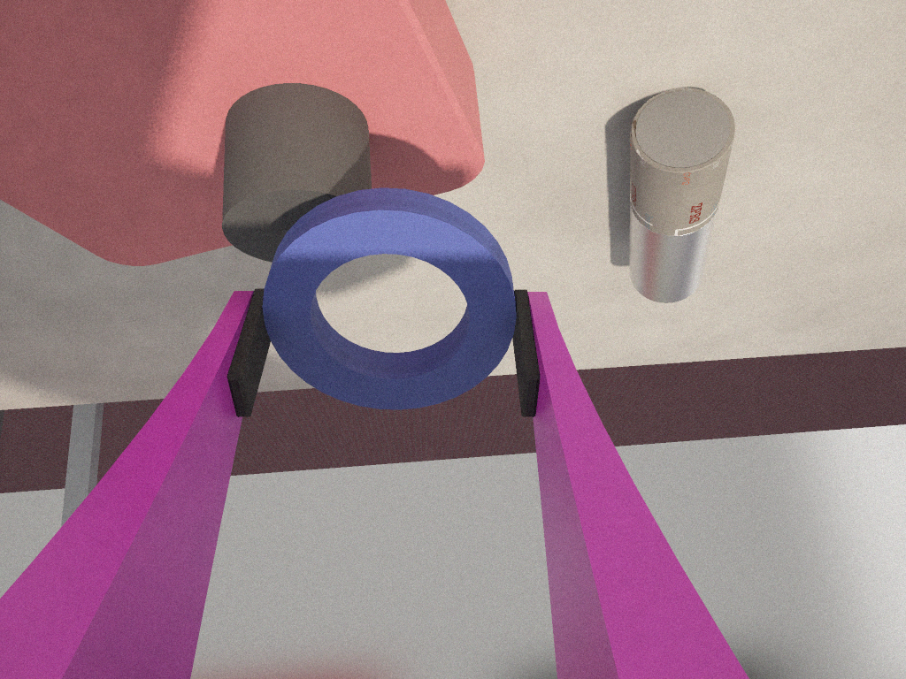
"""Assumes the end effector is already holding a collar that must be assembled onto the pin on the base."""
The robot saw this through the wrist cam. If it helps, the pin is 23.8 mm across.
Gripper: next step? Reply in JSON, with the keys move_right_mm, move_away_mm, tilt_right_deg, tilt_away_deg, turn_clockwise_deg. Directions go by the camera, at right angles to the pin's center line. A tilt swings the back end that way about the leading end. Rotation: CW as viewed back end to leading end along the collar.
{"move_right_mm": -14.4, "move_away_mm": -2.7, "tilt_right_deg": 7, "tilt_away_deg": 28, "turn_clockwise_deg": 0}

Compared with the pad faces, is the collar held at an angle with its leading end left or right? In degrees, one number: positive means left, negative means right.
0
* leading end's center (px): (392, 295)
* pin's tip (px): (299, 230)
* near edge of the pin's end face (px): (293, 189)
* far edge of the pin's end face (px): (304, 265)
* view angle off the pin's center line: 60 deg
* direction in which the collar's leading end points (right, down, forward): [-0.01, -0.64, 0.77]
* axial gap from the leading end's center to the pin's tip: 10.5 mm
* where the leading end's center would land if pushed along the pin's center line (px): (388, 237)
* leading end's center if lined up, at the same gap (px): (300, 290)
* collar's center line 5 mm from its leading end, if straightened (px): (394, 323)
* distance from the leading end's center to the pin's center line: 14.7 mm
